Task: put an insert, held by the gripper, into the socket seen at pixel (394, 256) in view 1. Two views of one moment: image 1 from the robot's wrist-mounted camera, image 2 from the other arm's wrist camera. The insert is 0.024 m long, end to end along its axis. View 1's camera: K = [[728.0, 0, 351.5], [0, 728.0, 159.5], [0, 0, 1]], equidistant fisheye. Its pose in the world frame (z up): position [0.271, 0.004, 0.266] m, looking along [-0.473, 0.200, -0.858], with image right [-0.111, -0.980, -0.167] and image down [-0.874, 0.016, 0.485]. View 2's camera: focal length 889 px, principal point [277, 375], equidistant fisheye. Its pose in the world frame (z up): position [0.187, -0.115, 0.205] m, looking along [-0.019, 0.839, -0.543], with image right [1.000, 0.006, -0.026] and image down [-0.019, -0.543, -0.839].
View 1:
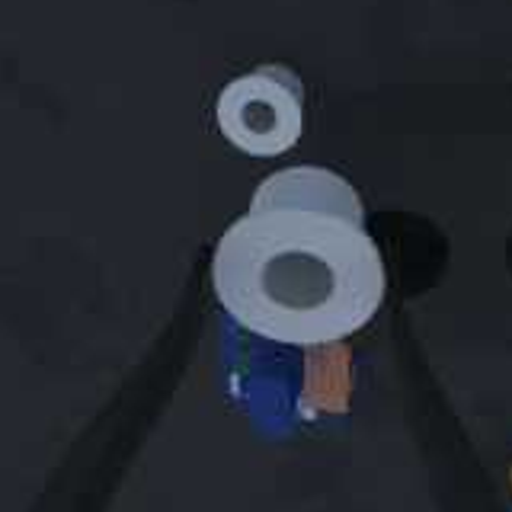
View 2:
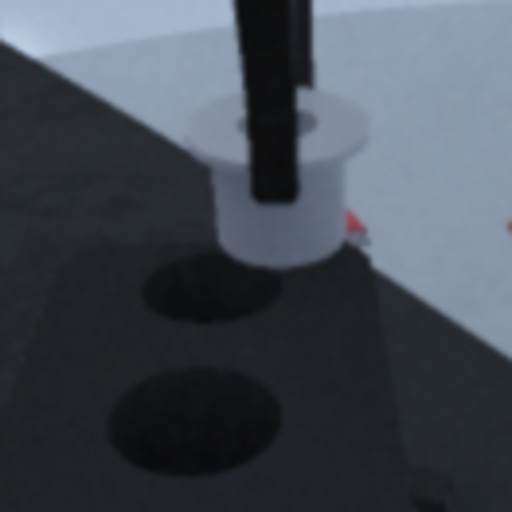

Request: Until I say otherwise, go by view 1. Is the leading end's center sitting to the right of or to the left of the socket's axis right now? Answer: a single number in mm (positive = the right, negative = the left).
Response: -21.5
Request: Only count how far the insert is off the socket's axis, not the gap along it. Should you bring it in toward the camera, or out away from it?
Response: Out away from it
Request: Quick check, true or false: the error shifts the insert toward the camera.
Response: True
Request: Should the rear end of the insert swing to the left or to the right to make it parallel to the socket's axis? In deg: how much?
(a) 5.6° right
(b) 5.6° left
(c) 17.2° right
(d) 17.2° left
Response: b
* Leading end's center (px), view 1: [306, 215]
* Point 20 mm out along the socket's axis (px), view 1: [387, 312]
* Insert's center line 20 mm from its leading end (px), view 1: [299, 270]
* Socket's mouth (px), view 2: [211, 285]
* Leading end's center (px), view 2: [282, 231]
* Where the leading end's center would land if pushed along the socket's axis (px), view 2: [282, 237]
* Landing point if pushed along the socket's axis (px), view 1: [307, 212]
